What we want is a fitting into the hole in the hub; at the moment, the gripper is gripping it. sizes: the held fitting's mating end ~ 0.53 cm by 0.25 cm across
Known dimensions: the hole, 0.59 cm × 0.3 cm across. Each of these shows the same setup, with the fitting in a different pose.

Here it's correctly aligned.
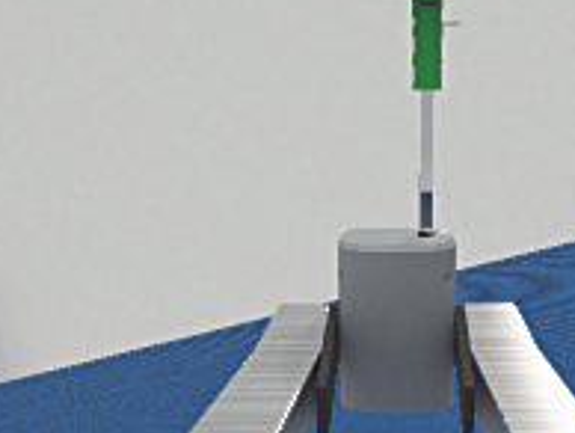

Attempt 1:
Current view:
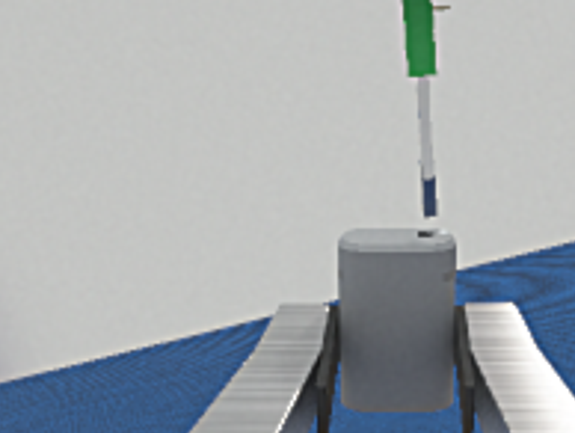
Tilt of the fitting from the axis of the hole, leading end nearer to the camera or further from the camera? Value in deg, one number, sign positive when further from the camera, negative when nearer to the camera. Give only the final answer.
-2

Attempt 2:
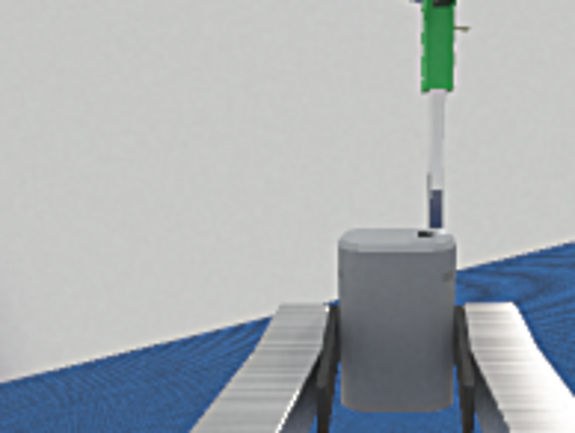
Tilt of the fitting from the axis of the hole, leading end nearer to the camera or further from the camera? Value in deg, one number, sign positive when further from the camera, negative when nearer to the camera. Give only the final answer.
-11

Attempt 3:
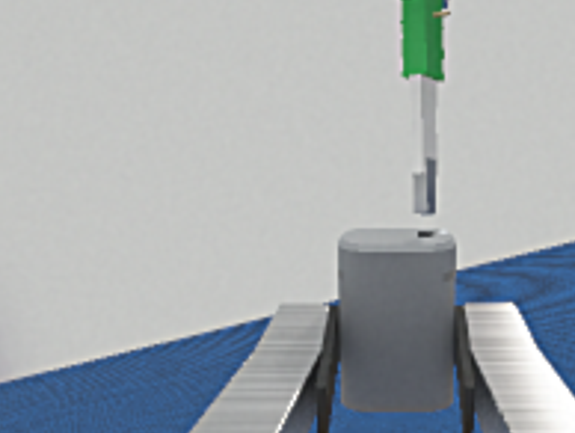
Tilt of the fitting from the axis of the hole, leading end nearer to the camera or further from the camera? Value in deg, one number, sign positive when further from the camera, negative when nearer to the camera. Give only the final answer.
-17
